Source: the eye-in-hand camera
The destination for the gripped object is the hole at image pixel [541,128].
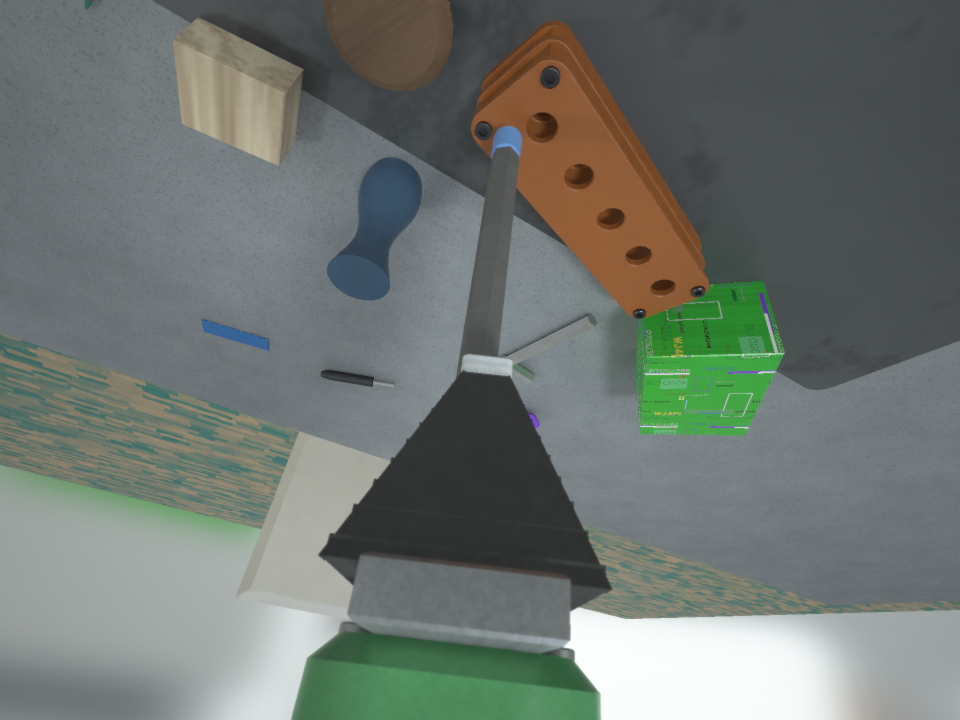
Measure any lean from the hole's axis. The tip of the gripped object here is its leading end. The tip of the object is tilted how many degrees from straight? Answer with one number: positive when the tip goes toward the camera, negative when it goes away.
+2°

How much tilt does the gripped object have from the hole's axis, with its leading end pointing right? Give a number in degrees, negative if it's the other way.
-1

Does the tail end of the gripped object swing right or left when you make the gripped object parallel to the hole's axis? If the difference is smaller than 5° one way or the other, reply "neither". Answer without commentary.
neither

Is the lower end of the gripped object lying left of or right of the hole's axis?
left

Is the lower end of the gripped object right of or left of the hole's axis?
left
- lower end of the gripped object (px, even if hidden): [508, 137]
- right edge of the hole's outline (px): [557, 130]
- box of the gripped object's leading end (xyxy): [497, 127, 519, 147]
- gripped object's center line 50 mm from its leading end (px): [494, 240]
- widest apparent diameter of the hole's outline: 31 px
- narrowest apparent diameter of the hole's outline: 30 px
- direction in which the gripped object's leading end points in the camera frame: [0.11, -0.84, 0.54]
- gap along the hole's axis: 7.8 mm
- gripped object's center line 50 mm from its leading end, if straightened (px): [490, 236]
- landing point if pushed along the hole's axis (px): [510, 125]
